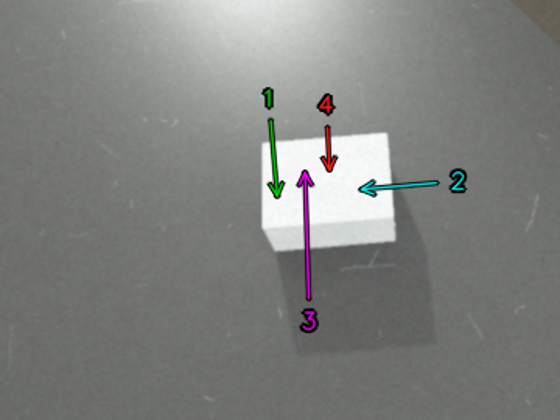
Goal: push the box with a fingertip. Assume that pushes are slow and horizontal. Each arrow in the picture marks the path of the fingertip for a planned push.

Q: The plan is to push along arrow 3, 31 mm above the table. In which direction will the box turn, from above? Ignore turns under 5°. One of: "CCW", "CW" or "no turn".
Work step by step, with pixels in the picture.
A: The push goes from (308, 298) to (304, 172).
In the picture, it goes mostly up.
The center of mass is at (330, 192). Projected to the push's height, it's at (328, 186).
The push's line passes left of the center of mass.
Pushing up, left of the center of mass, turns it clockwise.
Answer: CW
